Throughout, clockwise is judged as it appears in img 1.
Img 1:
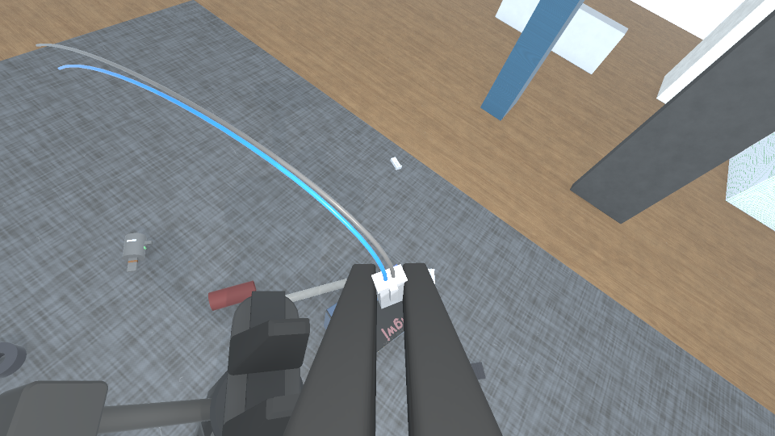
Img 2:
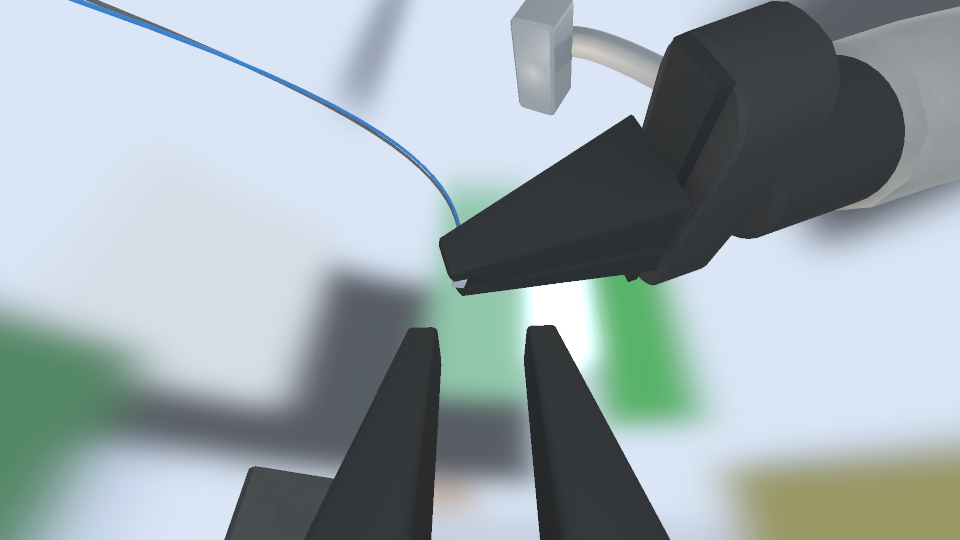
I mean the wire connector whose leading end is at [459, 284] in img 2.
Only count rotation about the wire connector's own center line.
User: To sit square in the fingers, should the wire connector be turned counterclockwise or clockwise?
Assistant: Clockwise
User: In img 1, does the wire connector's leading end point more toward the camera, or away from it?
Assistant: Away
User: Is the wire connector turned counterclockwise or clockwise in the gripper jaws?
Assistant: Counterclockwise
